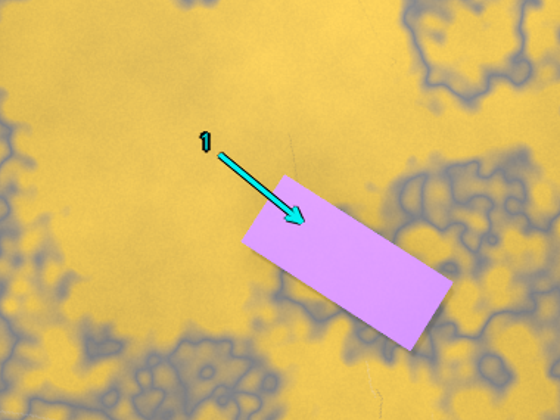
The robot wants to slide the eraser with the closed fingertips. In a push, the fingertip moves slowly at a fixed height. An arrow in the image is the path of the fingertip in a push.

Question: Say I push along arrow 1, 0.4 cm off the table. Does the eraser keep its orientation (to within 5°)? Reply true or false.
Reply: true
